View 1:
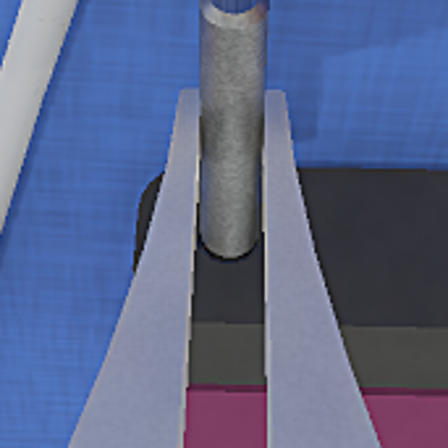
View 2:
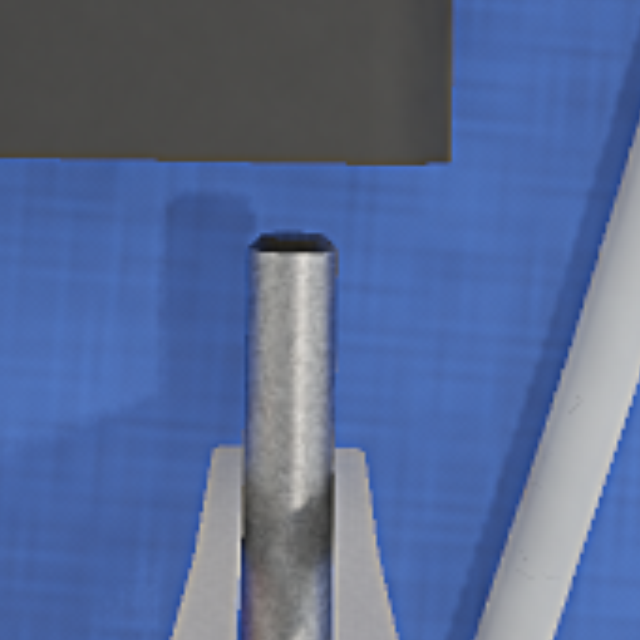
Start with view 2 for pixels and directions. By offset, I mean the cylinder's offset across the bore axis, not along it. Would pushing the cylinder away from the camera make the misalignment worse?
No
